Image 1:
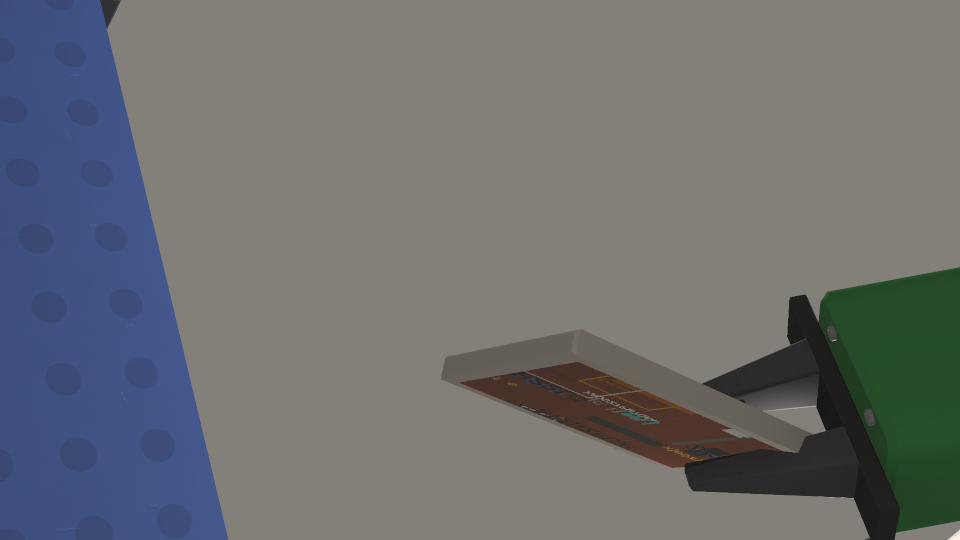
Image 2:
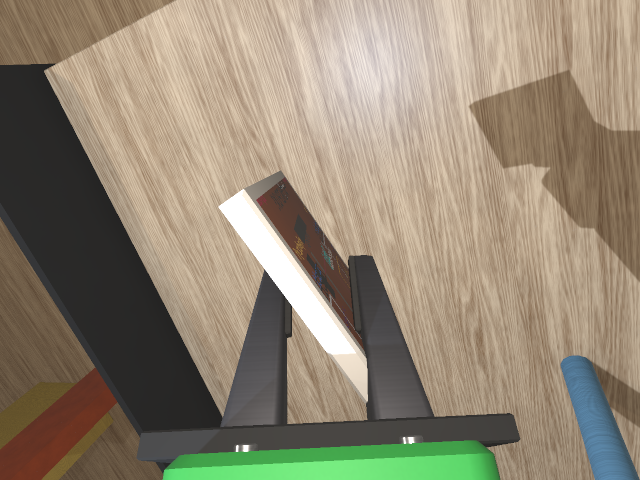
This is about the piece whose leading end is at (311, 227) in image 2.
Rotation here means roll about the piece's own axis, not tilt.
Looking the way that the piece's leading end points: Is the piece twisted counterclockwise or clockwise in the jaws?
Counterclockwise
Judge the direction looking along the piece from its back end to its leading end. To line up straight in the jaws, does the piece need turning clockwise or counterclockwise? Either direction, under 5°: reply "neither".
Clockwise
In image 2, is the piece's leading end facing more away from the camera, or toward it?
Away
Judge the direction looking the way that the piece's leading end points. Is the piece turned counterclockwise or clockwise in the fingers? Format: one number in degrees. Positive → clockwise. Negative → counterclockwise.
-31
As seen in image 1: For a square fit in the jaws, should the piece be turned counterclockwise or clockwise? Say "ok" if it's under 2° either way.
Counterclockwise
